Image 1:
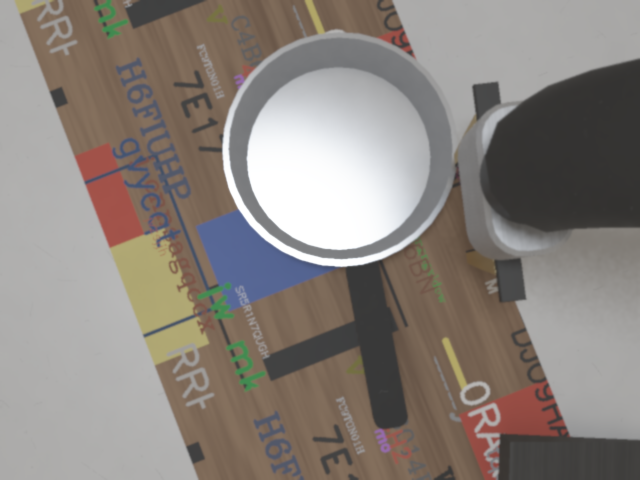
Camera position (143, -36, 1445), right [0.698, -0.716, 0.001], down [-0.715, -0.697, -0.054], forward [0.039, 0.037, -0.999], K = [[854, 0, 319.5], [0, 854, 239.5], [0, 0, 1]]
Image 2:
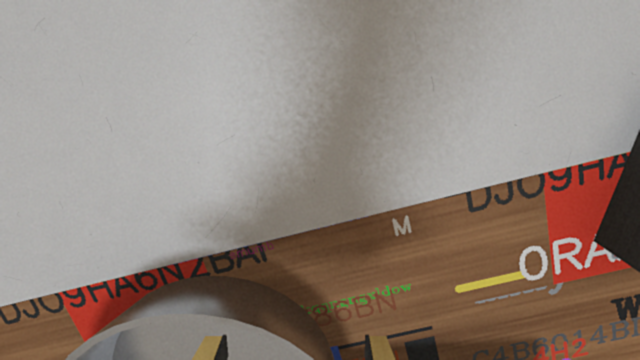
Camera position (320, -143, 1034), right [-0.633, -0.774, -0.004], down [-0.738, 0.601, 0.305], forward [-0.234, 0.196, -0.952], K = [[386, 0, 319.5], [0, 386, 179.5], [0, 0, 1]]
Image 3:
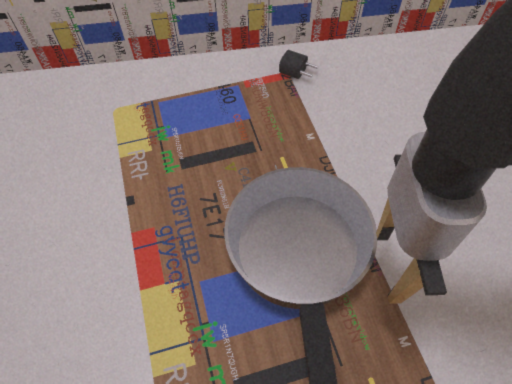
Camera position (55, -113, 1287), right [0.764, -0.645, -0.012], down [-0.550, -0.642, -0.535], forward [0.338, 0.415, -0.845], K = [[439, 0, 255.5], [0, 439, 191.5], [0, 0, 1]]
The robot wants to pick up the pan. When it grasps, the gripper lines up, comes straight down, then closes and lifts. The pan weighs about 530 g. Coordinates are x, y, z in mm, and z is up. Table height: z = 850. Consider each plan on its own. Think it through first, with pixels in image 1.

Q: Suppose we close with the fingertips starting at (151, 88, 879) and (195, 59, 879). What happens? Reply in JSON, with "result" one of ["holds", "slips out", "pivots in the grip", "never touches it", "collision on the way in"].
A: Open fingertips: (195, 147) and (272, 131)
Their height above the table: 29 mm
Way in: clear.
The fingers overlap it by 16 mm from their tips.
Width at the pads: 11 mm
Once gripped, the pads press on it about 20° from head-on.
Weight: about 530 g
Center of mass: (341, 165), 75 mm horizontally from the middle of where it's gripped
That's more twist than the pads can resist.
Answer: {"result": "pivots in the grip"}

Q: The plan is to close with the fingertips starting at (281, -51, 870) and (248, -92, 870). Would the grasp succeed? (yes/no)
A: Open fingertips: (478, 155) and (487, 233)
Their height above the table: 20 mm
Way in: clear.
Between the pads: nothing. They close 14 mm to the side of it.
Answer: no
